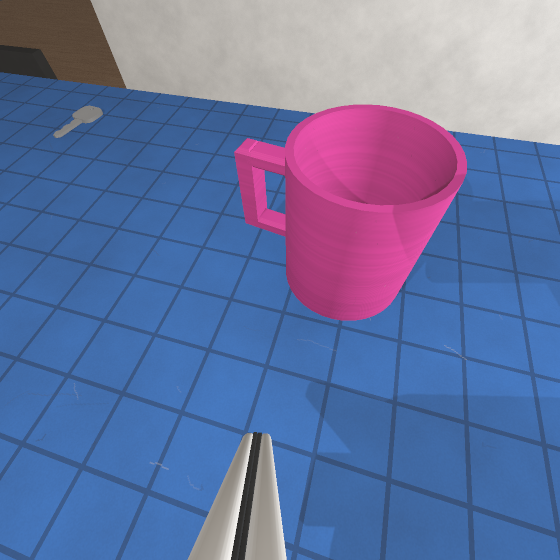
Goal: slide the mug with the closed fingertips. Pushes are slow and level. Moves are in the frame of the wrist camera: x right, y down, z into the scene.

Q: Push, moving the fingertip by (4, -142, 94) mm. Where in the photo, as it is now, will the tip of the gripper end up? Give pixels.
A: (275, 140)

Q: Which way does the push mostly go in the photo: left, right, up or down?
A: up

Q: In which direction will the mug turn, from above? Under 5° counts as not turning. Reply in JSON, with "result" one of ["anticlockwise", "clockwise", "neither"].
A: {"result": "clockwise"}

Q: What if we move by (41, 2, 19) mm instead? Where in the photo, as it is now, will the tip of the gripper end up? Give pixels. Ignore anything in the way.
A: (364, 419)
